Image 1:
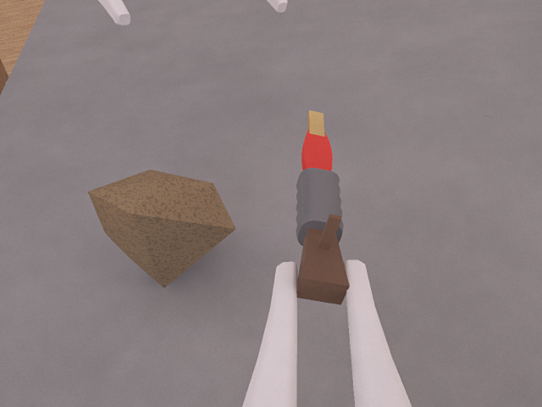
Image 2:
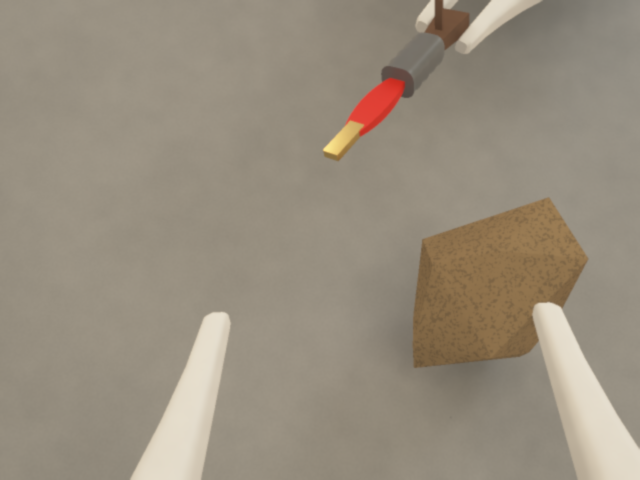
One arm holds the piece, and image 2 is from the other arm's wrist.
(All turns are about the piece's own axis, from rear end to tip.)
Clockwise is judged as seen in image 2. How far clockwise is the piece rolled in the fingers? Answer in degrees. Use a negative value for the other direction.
-17
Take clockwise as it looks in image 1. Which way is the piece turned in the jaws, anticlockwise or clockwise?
clockwise
